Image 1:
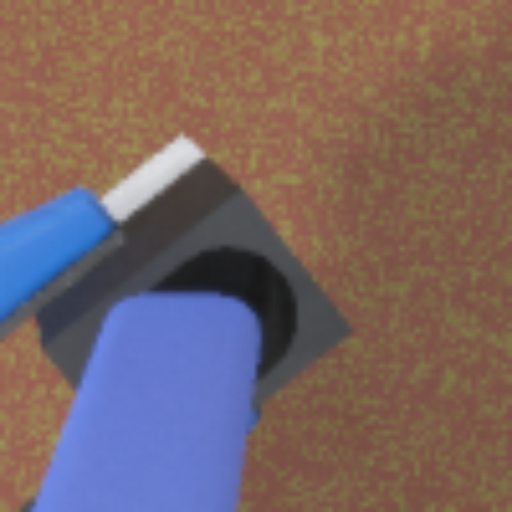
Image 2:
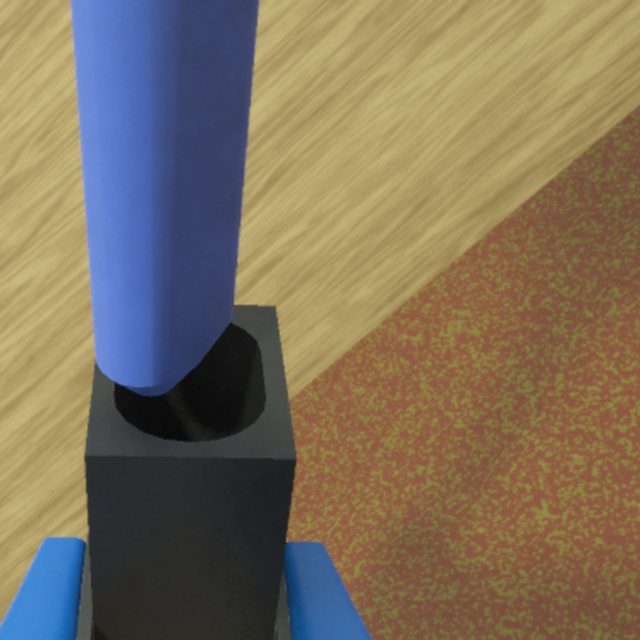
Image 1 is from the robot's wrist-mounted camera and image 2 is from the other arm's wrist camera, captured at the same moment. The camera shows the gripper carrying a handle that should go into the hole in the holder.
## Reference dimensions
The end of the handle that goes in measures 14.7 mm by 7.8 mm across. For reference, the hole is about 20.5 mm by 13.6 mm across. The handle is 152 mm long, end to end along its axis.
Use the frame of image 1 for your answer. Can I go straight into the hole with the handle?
Not yet. Swing the handle's tail end 9 deg right and 7 deg toward the top of the picture, pivoting on its leading end. Twist it 37 deg counterclockwise, as seen from its tail end. Then push it straight in.
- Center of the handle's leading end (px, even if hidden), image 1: (185, 323)
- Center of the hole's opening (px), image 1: (198, 339)
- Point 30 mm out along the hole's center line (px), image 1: (233, 401)
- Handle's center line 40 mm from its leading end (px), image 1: (147, 469)
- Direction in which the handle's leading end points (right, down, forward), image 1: [0.04, -0.23, 0.97]
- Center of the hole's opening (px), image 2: (189, 372)
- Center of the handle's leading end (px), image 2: (165, 364)
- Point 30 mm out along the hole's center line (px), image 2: (202, 24)
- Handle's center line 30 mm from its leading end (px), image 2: (168, 47)
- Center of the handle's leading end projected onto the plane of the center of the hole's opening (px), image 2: (165, 372)
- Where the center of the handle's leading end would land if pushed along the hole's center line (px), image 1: (184, 321)
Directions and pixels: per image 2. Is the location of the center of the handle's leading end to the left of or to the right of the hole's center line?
Left
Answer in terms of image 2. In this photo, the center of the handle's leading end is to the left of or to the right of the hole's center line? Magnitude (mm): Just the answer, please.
Left, 2.3 mm
